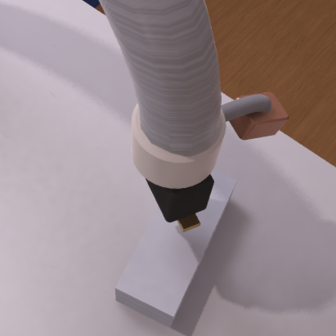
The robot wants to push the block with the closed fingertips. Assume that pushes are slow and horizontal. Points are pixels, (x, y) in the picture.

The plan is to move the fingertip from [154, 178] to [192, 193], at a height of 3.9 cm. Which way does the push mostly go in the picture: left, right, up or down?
right

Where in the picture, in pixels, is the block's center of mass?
[177, 239]

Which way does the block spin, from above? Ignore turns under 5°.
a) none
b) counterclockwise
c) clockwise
c
